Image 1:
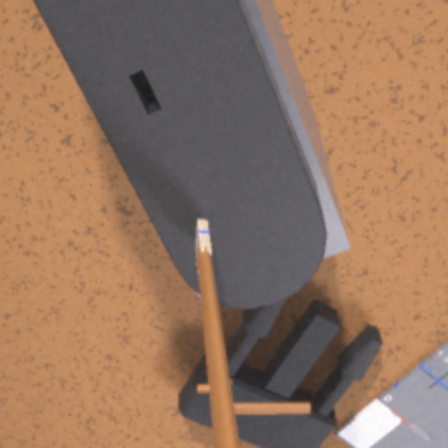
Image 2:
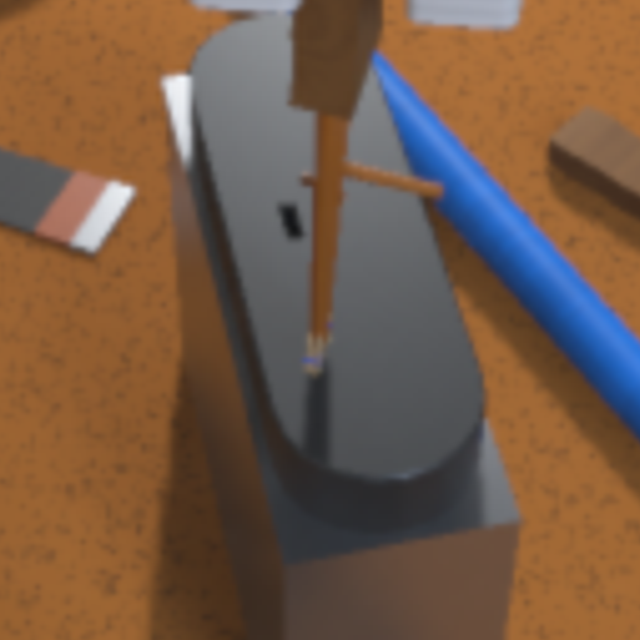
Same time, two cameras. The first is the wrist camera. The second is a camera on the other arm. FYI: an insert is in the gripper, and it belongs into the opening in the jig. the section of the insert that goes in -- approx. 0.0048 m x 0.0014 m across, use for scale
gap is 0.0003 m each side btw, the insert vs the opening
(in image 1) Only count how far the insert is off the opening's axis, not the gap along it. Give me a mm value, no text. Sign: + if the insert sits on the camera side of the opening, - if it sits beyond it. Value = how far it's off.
-18.7
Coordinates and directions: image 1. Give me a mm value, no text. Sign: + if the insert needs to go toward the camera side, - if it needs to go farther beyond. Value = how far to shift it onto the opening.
18.7
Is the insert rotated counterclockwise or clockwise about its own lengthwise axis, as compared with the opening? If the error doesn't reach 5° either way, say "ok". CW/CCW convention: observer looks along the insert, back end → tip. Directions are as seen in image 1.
clockwise
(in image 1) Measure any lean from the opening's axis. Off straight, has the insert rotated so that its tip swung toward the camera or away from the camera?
Toward the camera
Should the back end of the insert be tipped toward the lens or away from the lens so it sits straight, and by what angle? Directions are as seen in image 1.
Toward the lens, 7.5°
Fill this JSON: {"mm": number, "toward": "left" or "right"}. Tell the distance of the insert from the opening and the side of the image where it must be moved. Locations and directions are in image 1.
{"mm": 7.4, "toward": "left"}
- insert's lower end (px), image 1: [200, 230]
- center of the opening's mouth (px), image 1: [145, 92]
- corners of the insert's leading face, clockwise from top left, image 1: [197, 219], [205, 219], [203, 240], [196, 240]
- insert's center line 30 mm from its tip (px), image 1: [218, 380]
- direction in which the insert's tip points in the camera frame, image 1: [-0.11, -0.75, 0.65]
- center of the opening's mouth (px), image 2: [291, 221]
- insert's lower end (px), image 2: [317, 360]
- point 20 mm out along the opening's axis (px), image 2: [290, 91]
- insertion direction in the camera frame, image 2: [-0.04, 0.68, 0.73]
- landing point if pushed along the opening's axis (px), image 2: [317, 362]
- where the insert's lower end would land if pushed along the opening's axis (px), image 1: [200, 228]
